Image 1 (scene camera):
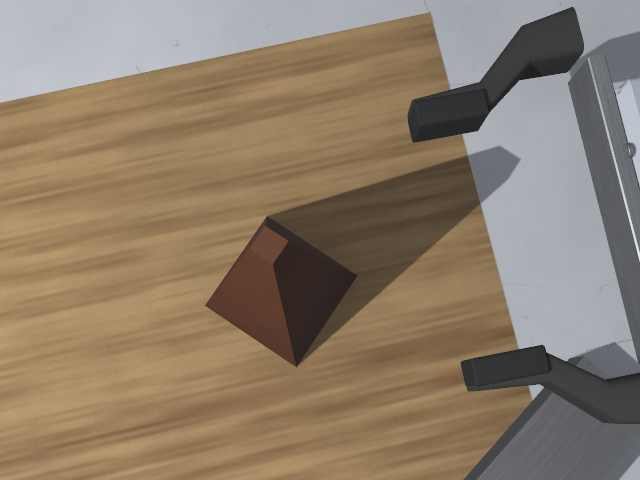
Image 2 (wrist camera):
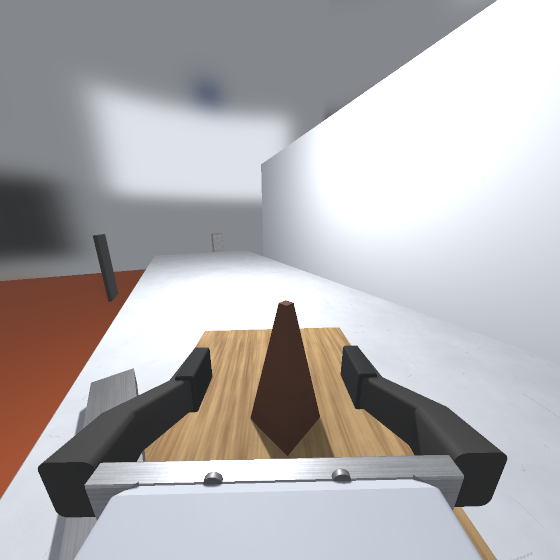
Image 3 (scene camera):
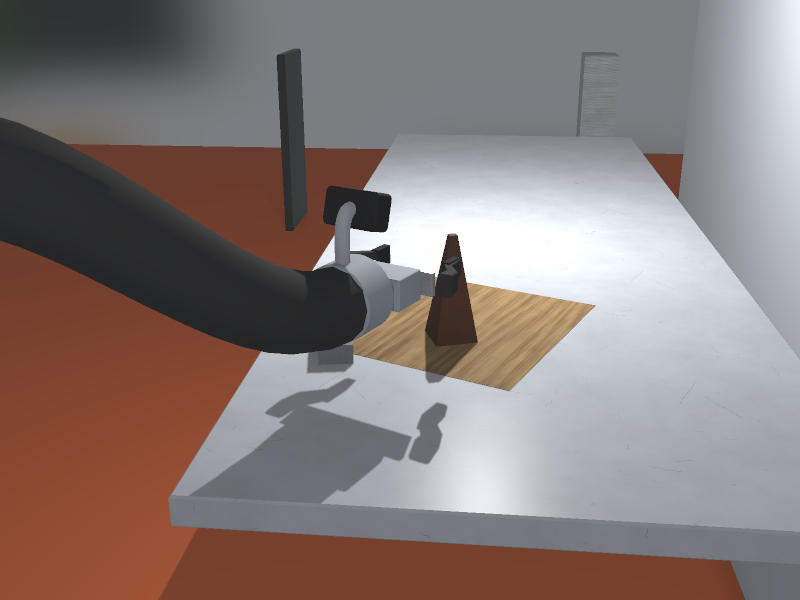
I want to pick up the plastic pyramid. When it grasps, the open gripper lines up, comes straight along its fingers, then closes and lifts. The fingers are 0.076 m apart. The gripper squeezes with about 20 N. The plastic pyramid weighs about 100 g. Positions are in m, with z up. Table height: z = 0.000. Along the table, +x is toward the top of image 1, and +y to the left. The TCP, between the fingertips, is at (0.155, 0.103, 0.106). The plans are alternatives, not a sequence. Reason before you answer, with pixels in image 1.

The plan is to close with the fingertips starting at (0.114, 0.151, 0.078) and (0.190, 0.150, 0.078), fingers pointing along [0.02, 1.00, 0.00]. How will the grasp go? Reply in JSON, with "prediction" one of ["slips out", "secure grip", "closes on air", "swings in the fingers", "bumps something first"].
Open fingertips: (292, 375) and (297, 164)
Their height above the table: 0.078 m
Way in: clear.
The fingers overlap it by 0.010 m from their tips.
They meet a corner or a slope.
That's too steep for friction to hold.
Answer: {"prediction": "slips out"}

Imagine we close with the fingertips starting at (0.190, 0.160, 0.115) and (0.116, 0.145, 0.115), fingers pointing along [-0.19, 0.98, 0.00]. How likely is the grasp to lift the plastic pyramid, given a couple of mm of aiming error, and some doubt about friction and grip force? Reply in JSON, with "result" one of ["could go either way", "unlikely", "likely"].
Open fingertips: (265, 133) and (310, 366)
Their height above the table: 0.115 m
Way in: clear.
The fingers overlap it by 0.004 m from their tips.
They meet a corner or a slope.
That's too steep for friction to hold.
Answer: {"result": "unlikely"}
